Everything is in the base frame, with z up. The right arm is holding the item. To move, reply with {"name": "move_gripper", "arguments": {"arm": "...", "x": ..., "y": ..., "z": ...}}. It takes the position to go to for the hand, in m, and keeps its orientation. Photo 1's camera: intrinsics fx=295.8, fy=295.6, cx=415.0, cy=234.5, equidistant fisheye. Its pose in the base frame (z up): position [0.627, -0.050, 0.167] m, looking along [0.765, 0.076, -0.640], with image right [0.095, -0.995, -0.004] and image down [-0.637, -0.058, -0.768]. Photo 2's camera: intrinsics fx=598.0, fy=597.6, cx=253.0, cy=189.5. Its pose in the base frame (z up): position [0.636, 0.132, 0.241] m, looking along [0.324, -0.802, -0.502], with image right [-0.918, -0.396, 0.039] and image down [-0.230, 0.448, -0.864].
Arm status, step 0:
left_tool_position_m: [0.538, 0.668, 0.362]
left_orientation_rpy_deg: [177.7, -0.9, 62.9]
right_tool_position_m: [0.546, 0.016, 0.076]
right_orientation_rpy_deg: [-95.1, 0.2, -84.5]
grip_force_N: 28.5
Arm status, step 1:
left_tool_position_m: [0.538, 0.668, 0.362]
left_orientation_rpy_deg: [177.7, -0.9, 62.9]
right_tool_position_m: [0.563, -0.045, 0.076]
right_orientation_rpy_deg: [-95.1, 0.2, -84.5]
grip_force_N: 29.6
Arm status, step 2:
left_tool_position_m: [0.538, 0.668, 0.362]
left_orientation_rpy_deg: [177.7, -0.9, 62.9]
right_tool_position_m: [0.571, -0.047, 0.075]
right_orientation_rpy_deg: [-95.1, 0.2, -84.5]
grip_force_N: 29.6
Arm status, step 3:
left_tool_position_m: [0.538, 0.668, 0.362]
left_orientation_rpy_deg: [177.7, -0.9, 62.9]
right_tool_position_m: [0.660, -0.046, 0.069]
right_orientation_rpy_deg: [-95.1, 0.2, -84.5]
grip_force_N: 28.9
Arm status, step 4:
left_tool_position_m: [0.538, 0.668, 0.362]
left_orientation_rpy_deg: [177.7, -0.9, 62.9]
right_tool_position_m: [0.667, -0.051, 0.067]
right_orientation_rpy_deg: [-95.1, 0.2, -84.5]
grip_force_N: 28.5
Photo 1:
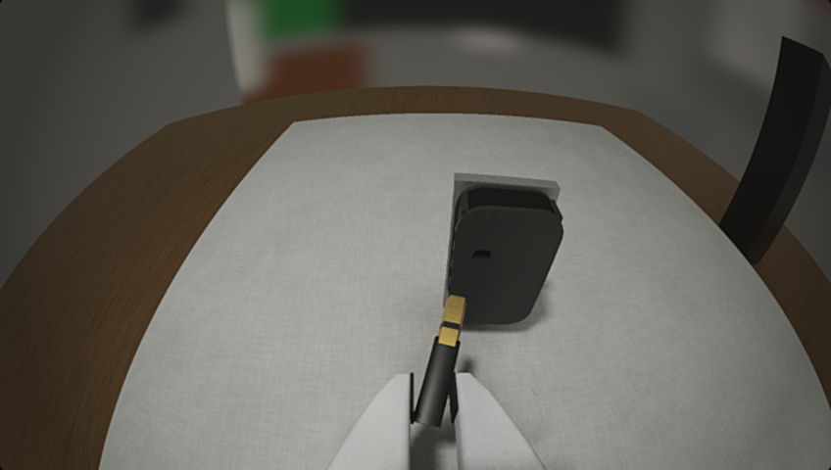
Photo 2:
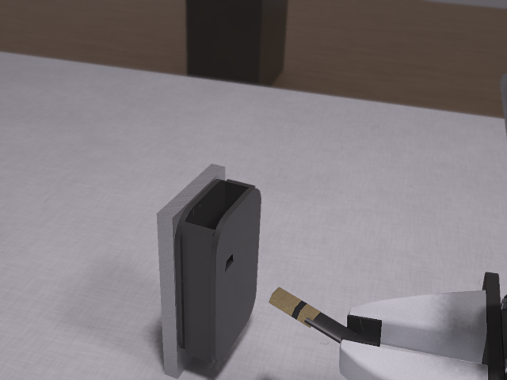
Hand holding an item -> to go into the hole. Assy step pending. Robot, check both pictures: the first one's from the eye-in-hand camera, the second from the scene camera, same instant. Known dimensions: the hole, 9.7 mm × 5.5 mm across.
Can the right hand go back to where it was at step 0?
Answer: {"name": "move_gripper", "arguments": {"arm": "right", "x": 0.546, "y": 0.016, "z": 0.076}}
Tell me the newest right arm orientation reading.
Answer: [-95.1, 0.2, -84.5]
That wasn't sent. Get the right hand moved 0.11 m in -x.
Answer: {"name": "move_gripper", "arguments": {"arm": "right", "x": 0.557, "y": -0.051, "z": 0.067}}
